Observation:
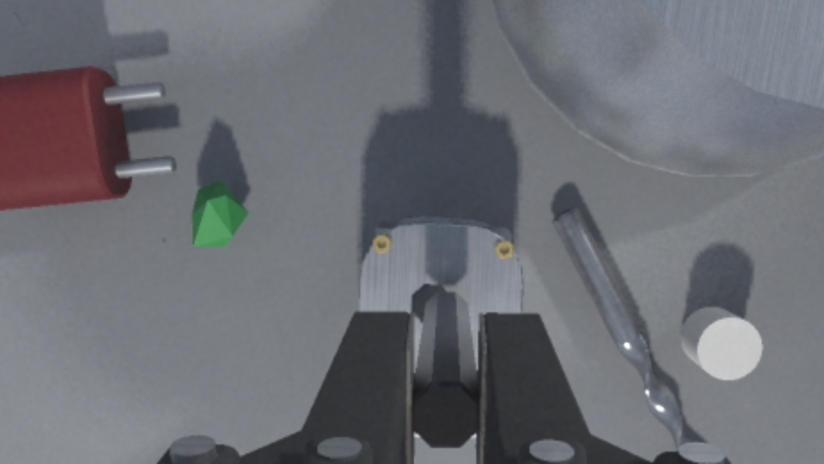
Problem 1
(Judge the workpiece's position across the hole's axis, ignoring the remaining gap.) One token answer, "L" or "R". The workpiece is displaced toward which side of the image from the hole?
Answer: R
